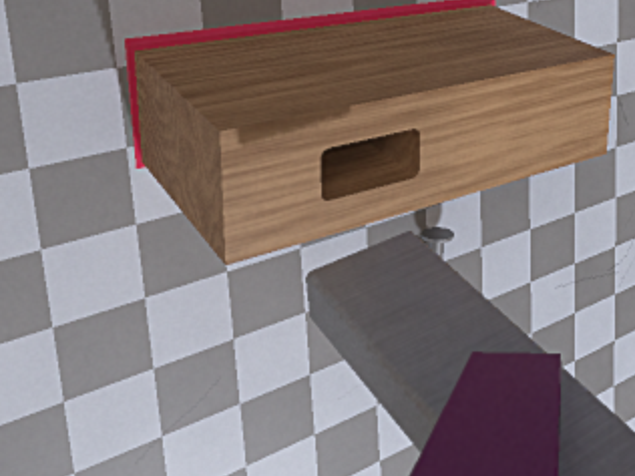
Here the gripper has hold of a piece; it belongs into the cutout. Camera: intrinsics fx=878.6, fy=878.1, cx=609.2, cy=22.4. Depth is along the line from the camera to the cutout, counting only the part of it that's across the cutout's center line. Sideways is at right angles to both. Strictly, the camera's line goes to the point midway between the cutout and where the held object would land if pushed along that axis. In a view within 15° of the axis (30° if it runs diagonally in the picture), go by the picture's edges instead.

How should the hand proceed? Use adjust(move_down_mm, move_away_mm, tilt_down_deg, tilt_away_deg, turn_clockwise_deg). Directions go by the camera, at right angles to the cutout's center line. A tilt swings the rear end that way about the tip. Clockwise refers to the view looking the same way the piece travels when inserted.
adjust(-16.2, 0.1, -2, -2, 6)

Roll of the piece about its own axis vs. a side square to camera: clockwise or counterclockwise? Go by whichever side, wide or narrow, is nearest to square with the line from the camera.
clockwise
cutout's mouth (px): [372, 163]
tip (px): [363, 274]
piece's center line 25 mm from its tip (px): [436, 350]
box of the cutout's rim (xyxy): [320, 127, 420, 202]
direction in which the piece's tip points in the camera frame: [-0.66, -0.29, 0.69]

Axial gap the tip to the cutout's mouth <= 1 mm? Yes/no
no
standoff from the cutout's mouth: 21 mm
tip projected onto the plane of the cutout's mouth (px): [314, 227]
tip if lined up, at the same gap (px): [424, 203]
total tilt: 3°
